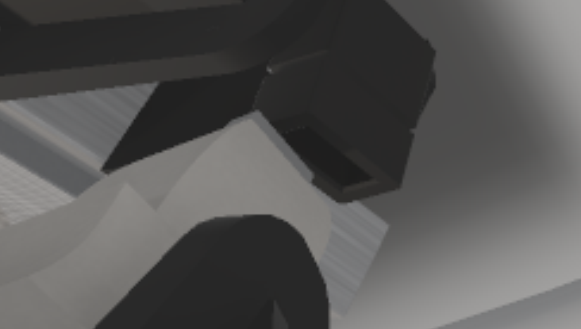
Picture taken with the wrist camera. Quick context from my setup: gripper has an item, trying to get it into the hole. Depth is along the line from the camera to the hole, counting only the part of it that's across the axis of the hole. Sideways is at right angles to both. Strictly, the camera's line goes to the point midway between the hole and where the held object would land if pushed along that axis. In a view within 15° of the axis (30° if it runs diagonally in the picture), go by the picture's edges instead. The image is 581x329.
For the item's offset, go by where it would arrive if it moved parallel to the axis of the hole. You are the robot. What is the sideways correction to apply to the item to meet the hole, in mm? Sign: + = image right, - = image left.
+5.0 mm

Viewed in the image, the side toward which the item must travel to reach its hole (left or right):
Right

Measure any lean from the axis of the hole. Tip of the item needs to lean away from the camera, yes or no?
No

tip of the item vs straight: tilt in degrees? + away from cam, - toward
+15.0°

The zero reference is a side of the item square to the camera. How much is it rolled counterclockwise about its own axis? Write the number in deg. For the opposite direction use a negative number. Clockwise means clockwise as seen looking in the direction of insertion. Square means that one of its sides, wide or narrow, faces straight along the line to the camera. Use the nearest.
-22.1

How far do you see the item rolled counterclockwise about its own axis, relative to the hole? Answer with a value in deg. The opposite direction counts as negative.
2.2

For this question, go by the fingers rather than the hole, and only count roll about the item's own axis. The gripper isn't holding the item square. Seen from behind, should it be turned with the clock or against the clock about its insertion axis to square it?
It should be turned with the clock.

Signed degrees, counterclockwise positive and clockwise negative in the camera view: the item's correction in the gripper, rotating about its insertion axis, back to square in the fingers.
-17.1°

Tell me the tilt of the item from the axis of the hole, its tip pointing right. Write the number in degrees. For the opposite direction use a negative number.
12.4

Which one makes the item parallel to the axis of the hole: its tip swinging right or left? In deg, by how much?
Left, 12.4°

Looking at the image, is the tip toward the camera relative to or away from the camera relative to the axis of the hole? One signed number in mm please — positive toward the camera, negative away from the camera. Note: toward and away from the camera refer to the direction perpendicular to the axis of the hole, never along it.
2.2
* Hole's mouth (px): [325, 160]
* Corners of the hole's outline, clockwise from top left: [274, 138], [307, 128], [373, 181], [342, 190]
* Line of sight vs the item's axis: 41.4°
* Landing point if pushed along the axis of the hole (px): [279, 136]
